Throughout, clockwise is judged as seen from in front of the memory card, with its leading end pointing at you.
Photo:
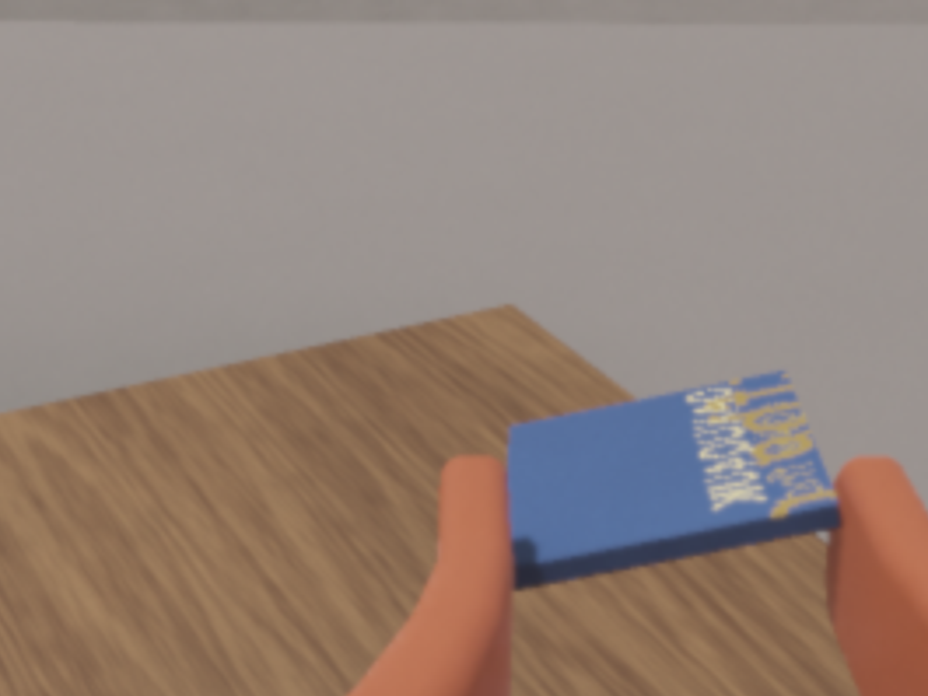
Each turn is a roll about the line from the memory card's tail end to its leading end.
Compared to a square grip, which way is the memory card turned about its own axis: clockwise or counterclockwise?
Clockwise

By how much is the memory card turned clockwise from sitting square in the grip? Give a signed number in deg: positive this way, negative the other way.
13

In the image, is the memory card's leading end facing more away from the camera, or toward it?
Away
